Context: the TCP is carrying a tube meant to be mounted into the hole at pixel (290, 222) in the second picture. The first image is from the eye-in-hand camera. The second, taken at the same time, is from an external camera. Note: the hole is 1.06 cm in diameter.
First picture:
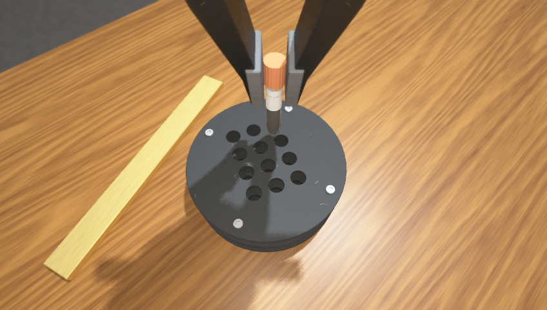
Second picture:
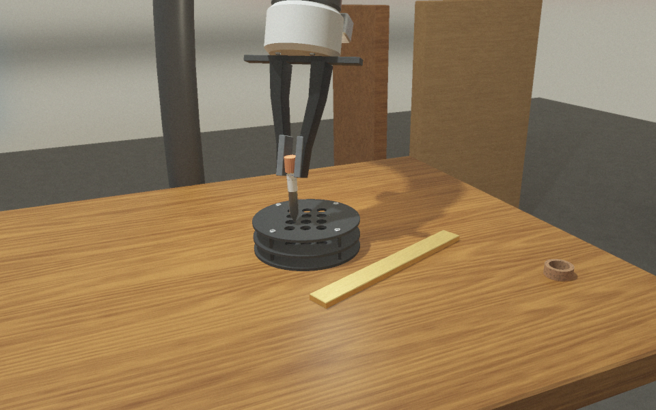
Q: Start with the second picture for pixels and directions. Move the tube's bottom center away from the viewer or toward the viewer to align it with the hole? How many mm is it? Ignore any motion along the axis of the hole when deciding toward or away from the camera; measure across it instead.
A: away, 4.8 mm
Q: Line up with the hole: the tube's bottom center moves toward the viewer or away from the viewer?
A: away
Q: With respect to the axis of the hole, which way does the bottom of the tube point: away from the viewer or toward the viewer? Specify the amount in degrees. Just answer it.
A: away, 1°
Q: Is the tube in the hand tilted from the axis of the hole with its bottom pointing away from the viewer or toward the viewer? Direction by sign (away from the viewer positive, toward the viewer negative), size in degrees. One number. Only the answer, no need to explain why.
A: 1
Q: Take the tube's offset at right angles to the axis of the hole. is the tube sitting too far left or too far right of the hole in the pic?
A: too far right
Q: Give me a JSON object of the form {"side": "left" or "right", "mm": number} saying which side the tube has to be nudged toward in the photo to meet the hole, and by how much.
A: {"side": "left", "mm": 4.2}
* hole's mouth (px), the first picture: (281, 140)
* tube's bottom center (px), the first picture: (272, 135)
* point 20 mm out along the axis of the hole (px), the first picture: (281, 124)
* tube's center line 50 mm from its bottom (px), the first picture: (274, 84)
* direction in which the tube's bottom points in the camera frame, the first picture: [-0.02, 0.51, 0.86]
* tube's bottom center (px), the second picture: (294, 221)
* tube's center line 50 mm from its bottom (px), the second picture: (291, 173)
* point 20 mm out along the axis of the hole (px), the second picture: (289, 203)
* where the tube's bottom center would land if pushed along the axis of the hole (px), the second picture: (294, 223)
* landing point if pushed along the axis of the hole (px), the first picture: (272, 137)
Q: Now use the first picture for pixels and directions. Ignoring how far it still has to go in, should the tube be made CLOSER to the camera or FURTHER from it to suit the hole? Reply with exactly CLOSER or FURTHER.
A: CLOSER
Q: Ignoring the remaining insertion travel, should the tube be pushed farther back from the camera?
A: No.
